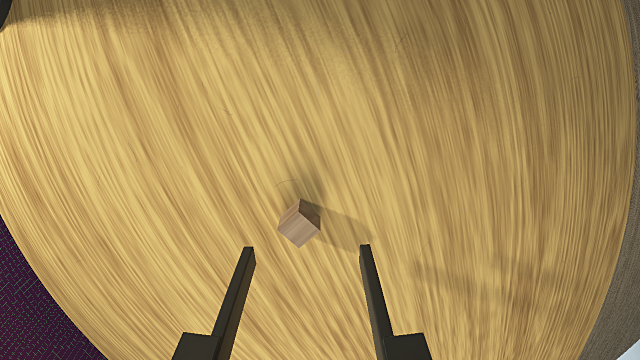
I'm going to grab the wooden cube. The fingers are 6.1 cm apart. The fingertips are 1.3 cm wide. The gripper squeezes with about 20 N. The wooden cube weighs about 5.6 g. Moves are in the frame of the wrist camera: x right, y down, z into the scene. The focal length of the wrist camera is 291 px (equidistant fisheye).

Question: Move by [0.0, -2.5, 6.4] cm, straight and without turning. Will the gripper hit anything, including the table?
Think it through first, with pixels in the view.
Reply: Path of the gripper's tip: [306, 255] to [309, 203]
Height above the table: 5.4 cm to -1.4 cm
After 5.5 cm, a finger hits the table at [350, 217].
Answer: Yes
